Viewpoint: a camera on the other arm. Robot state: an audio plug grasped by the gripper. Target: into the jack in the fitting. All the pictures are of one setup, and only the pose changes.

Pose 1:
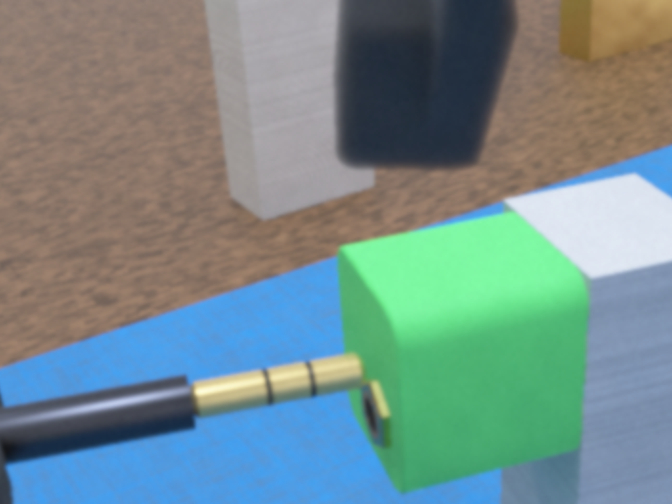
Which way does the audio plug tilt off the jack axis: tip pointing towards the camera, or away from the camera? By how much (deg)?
0°

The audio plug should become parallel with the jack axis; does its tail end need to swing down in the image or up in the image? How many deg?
2° down
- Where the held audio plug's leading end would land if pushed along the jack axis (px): [368, 368]
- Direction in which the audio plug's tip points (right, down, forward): [0.96, -0.17, 0.21]

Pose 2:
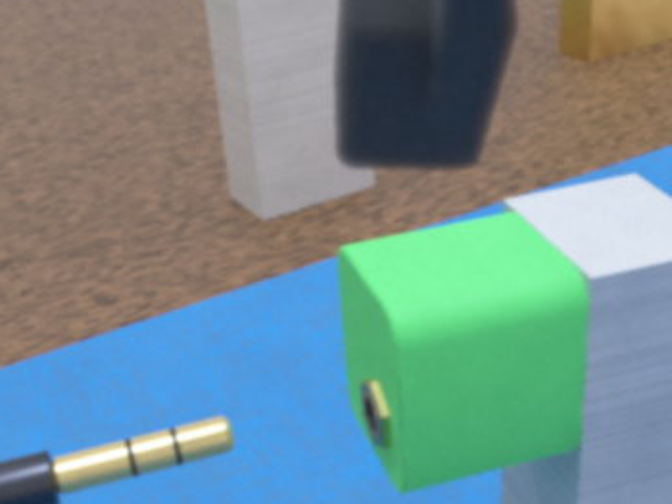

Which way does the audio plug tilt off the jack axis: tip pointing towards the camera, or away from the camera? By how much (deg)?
1° towards

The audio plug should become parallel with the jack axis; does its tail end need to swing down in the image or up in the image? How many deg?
1° up
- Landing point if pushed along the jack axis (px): [373, 399]
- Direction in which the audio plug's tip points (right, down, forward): [0.95, -0.23, 0.19]

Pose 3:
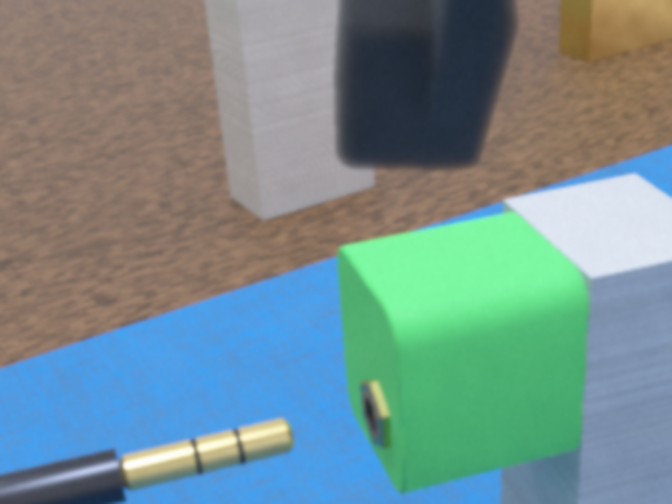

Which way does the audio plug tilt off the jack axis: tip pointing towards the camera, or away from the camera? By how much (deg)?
0°

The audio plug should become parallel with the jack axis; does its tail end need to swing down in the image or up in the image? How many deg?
0°
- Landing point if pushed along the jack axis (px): [370, 415]
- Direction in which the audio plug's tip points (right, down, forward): [0.95, -0.21, 0.21]

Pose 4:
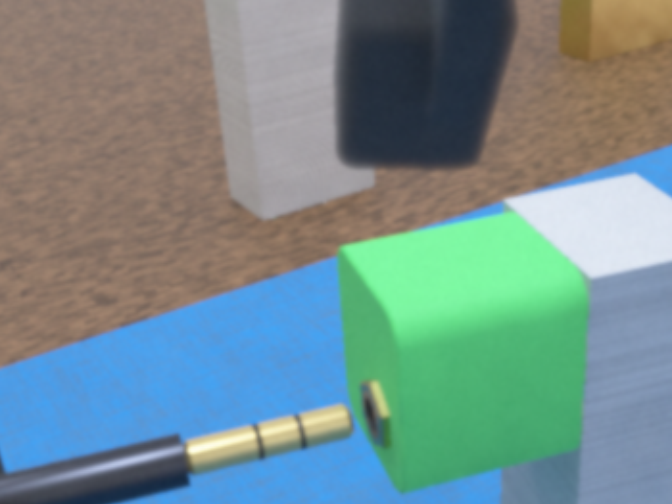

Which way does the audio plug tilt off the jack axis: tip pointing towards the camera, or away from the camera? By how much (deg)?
0°

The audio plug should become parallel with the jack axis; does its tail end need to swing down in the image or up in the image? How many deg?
0°
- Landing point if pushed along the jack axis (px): [370, 415]
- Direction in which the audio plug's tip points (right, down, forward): [0.95, -0.21, 0.21]

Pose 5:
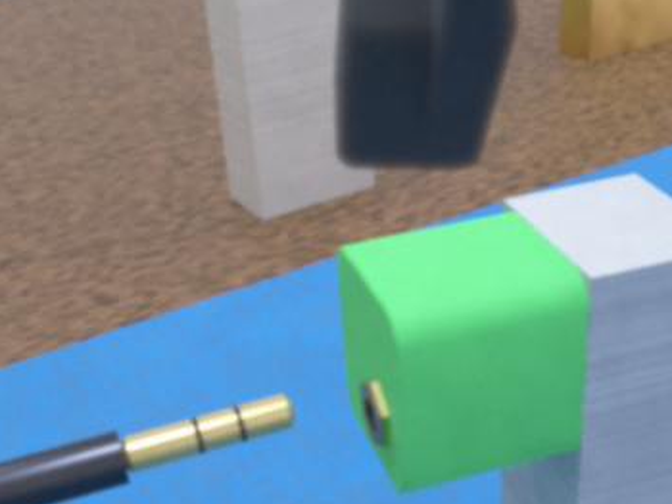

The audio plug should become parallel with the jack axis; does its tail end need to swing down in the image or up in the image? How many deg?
2° up
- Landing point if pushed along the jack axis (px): [365, 392]
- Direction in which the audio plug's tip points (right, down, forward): [0.94, -0.25, 0.21]

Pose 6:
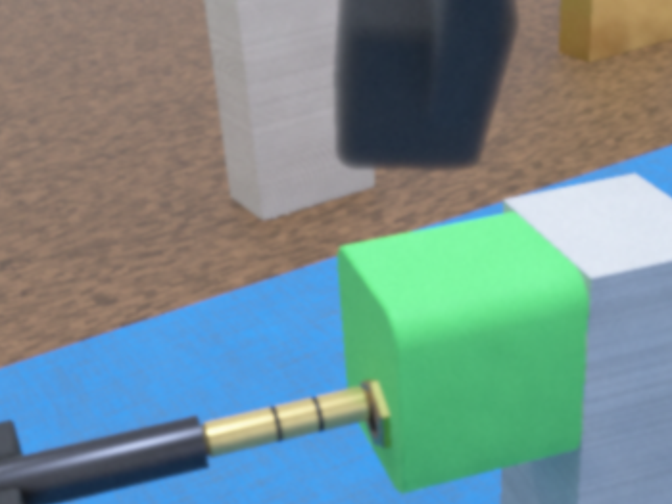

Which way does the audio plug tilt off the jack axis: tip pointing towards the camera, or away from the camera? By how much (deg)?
0°

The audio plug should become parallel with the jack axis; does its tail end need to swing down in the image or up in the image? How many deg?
0°
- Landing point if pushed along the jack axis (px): [368, 402]
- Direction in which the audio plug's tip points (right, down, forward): [0.95, -0.21, 0.21]

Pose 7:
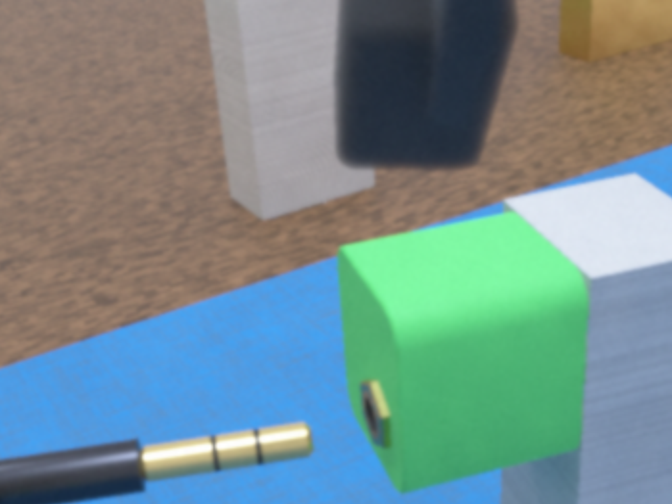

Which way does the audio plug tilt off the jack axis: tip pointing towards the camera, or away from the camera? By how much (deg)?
7° towards

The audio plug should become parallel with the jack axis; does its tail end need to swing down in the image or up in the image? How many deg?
5° down
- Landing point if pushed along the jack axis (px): [373, 424]
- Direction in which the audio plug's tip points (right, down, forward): [0.99, -0.14, 0.09]

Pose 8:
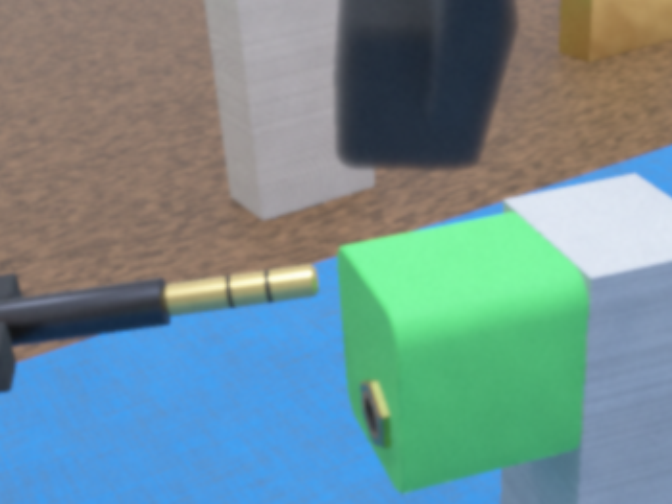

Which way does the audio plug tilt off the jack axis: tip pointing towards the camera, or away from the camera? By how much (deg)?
15° towards

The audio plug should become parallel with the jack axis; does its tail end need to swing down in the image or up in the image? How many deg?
5° down
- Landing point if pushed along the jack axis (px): [321, 279]
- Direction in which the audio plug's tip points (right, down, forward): [0.99, -0.14, -0.05]
